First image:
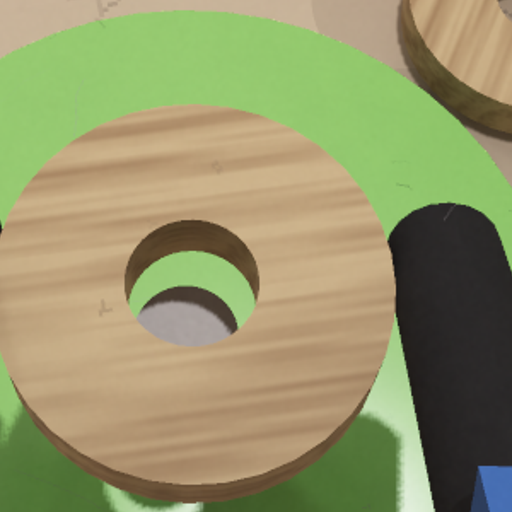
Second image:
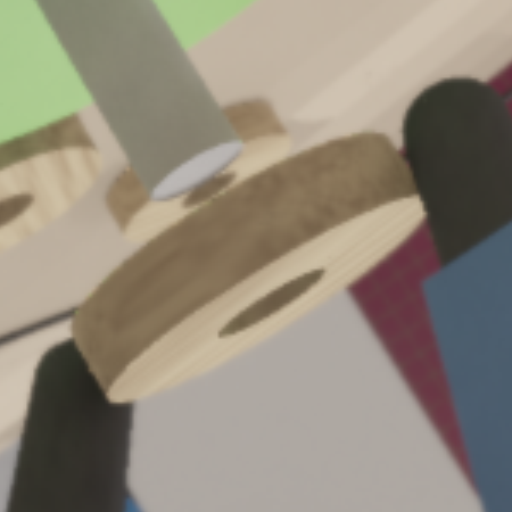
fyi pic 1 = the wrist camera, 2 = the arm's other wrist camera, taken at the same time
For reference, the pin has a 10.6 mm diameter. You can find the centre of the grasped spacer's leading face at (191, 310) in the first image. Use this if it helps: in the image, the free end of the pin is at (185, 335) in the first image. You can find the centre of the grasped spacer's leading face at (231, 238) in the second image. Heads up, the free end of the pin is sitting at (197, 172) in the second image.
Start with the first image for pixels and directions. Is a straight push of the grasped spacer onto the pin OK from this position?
Yes. It's lined up and straight, so push it straight on.
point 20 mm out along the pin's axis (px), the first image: (186, 259)
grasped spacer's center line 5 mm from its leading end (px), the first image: (191, 291)
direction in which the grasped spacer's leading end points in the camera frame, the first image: [0.04, 0.45, 0.89]
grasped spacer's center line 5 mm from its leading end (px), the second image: (258, 281)
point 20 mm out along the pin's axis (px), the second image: (303, 345)
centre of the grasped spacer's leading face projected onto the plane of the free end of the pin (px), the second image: (193, 175)
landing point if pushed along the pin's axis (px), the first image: (191, 336)
